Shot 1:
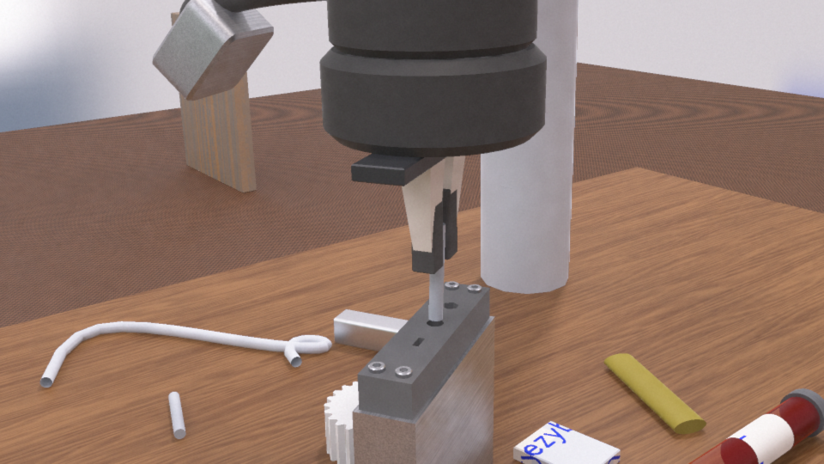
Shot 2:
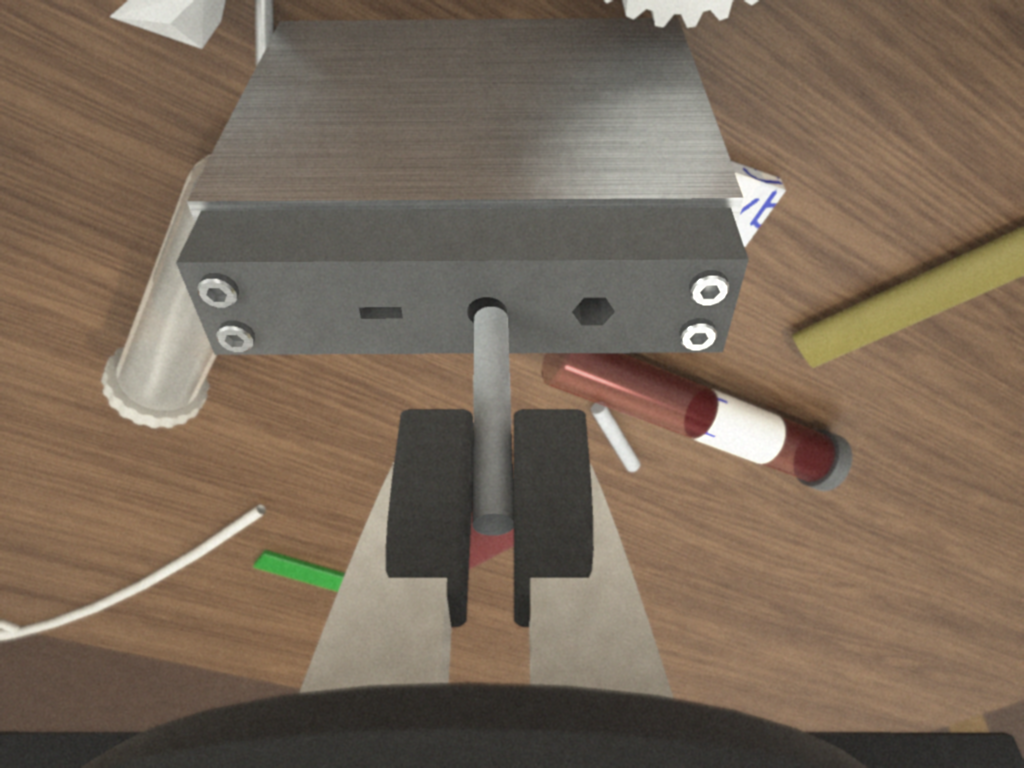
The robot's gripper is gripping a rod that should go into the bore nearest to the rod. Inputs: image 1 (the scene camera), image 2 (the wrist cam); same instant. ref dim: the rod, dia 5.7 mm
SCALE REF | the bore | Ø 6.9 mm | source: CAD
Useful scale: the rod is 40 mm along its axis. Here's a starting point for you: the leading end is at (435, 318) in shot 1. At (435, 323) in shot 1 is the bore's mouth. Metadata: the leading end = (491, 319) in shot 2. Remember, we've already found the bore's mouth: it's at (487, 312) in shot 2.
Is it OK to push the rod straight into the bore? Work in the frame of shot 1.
No. Move the rod 0.7 mm closer to the camera. Then guide it straight in.

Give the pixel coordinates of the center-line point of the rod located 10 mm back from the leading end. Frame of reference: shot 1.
(436, 295)

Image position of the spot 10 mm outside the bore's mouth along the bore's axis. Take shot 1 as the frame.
(434, 300)

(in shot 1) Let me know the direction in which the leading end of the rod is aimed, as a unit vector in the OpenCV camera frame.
[-0.02, 0.95, 0.31]

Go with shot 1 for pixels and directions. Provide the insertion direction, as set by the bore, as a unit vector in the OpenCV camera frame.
[0.02, 0.94, 0.33]

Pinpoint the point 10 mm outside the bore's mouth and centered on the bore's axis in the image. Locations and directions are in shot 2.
(485, 354)

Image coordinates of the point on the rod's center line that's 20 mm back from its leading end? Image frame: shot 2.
(492, 411)

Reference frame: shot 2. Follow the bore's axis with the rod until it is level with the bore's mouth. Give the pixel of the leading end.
(491, 312)

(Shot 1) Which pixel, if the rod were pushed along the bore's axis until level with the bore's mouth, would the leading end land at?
(435, 322)

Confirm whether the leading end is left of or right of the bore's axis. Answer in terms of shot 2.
right

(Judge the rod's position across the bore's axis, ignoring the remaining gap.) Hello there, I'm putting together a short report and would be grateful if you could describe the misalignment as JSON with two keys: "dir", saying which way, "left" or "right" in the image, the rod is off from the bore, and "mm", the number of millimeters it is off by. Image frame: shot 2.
{"dir": "right", "mm": 0.7}
